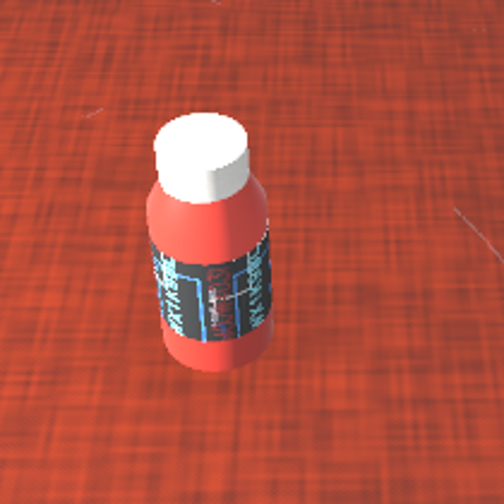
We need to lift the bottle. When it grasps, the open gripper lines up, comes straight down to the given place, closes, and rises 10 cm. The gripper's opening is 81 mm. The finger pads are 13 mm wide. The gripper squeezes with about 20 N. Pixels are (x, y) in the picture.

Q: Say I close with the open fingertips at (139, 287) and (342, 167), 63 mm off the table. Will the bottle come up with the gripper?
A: No
